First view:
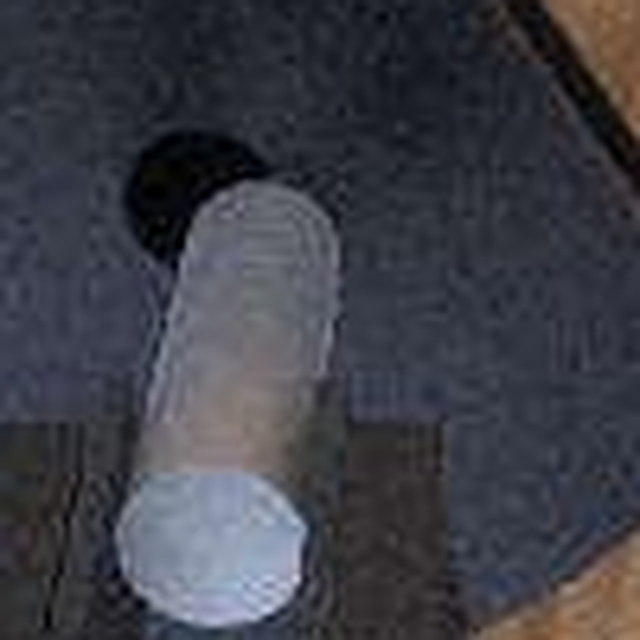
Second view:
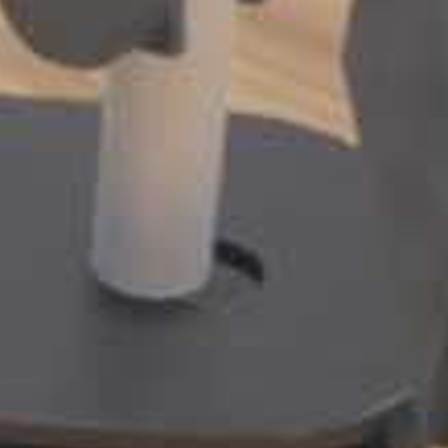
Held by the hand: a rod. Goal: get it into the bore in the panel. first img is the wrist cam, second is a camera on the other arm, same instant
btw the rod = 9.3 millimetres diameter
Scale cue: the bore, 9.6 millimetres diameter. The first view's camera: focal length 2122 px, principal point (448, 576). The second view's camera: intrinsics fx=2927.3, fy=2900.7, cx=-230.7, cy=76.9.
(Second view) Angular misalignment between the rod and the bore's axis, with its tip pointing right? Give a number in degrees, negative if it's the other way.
-0.2
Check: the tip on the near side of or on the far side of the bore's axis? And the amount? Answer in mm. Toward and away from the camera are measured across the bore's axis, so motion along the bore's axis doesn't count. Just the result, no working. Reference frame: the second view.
1.7 mm to the near side
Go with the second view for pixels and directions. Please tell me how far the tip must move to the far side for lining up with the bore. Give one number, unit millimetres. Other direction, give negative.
1.7
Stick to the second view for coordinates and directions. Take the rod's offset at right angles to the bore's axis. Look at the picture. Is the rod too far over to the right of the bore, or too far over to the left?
left
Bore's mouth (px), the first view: (201, 205)
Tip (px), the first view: (264, 252)
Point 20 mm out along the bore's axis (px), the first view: (165, 365)
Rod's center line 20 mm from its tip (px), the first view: (234, 419)
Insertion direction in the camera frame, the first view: [0.00, -0.57, 0.82]
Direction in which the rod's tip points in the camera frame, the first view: [0.01, -0.57, 0.82]
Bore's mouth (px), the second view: (204, 269)
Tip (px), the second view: (150, 265)
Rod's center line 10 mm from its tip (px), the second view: (160, 159)
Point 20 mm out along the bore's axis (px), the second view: (224, 54)
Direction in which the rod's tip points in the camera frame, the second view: [-0.01, 0.86, 0.51]
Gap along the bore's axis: 1.1 mm
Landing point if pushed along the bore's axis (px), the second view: (150, 276)
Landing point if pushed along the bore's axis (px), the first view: (265, 244)
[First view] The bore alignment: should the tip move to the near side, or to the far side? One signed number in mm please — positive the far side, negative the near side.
-1.7
